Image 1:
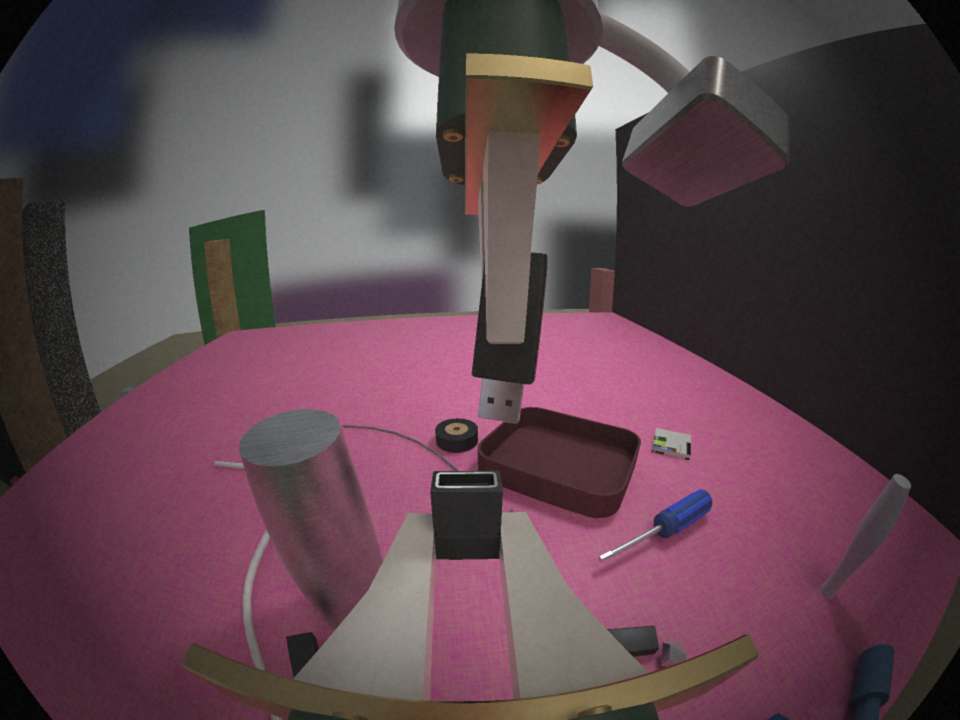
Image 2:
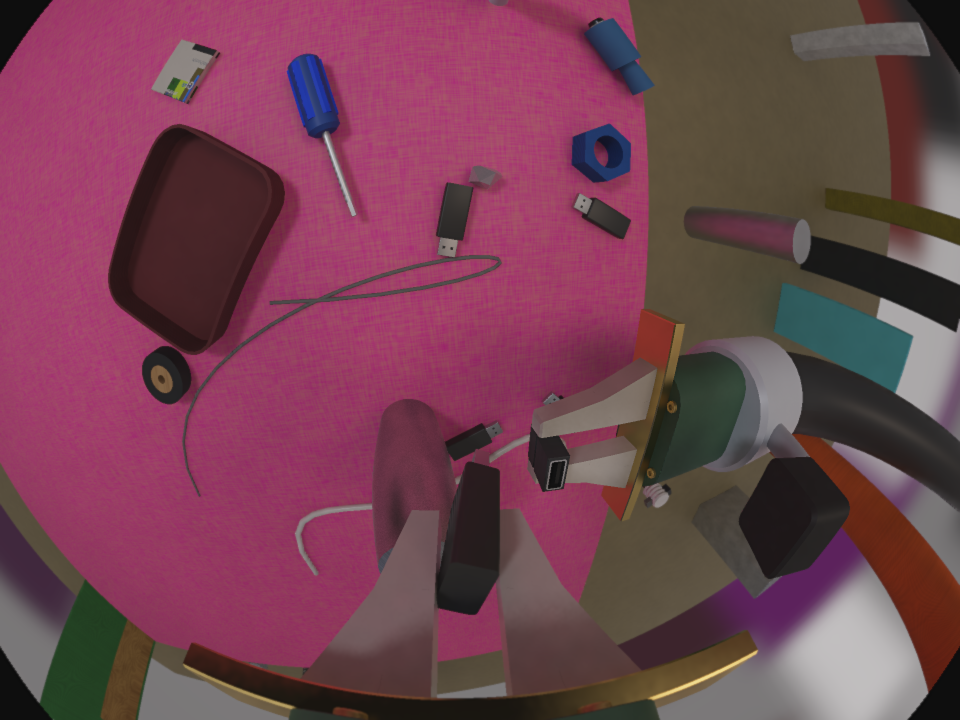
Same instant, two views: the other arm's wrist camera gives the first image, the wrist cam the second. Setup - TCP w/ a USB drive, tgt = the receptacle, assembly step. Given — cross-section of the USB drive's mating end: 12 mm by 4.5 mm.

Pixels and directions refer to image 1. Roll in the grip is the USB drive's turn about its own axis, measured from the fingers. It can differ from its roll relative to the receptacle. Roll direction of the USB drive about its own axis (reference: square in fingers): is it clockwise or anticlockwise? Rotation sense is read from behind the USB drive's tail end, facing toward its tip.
clockwise
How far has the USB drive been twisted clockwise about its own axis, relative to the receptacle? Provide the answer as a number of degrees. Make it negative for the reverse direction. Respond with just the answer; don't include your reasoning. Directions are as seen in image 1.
+16
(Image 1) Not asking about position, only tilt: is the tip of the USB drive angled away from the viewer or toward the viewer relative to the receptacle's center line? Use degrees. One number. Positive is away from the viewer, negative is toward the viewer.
-11
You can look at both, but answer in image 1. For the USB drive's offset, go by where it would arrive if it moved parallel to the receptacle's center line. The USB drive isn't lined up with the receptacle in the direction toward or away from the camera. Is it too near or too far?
Too far
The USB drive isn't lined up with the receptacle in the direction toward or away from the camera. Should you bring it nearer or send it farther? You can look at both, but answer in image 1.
Nearer
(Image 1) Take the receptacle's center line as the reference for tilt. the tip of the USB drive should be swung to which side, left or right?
right
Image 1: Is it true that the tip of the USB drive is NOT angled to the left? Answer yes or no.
no
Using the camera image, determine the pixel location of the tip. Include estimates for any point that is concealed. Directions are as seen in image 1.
[498, 419]
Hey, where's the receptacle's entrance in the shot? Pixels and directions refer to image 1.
[466, 479]
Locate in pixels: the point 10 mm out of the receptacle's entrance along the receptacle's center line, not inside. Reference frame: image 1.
[465, 441]
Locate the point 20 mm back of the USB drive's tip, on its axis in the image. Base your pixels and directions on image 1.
[506, 352]
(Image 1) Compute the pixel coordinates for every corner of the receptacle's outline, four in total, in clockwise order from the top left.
[439, 473], [493, 473], [495, 485], [437, 486]
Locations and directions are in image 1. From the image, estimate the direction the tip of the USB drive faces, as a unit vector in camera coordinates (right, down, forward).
[-0.11, 0.99, 0.07]
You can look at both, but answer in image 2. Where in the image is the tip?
[477, 465]
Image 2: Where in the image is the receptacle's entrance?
[556, 475]
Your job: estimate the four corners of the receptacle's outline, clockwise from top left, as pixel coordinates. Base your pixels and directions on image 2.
[551, 462], [565, 460], [560, 487], [547, 489]
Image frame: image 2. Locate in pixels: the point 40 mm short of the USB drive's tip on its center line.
[467, 561]
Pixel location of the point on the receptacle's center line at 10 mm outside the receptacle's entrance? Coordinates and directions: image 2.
[565, 494]
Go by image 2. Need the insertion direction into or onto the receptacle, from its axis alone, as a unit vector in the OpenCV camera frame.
[-0.13, -0.38, 0.92]
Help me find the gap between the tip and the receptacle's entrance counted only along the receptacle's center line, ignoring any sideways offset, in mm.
2.2 mm
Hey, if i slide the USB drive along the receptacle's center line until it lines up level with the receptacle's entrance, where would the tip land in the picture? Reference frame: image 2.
[476, 461]
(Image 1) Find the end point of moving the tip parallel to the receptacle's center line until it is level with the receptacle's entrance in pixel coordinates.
[498, 425]
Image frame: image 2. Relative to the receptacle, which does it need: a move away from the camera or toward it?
away
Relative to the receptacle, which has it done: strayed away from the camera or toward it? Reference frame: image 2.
toward
